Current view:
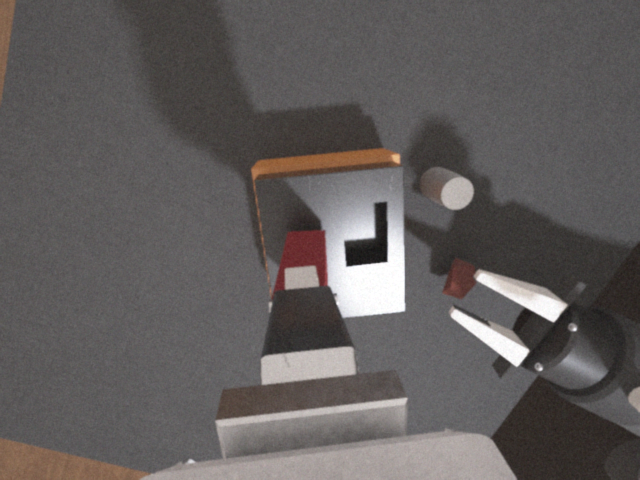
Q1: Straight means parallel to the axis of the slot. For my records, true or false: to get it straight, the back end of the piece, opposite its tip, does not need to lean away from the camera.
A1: True
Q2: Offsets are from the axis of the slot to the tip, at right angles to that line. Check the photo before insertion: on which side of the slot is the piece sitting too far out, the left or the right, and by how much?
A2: The left, 41.2 mm
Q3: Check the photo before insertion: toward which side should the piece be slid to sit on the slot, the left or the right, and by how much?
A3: The right, 41.2 mm
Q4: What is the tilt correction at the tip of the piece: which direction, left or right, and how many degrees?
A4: Left, 6°
